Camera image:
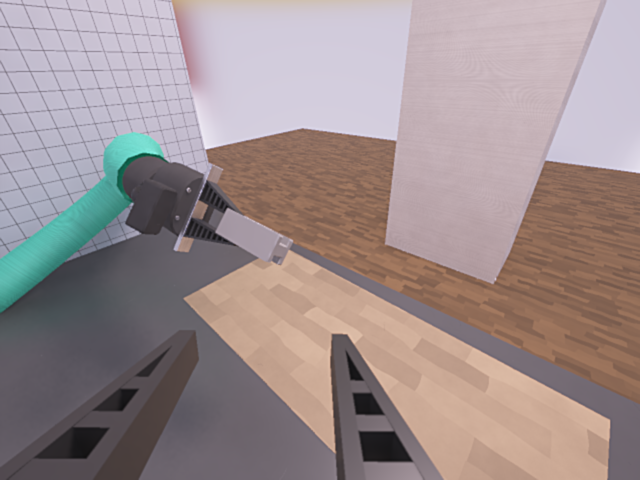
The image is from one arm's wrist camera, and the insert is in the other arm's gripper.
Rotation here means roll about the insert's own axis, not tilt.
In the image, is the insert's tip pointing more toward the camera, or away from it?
Toward
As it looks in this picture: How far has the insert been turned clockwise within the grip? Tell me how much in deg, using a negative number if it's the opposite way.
+5
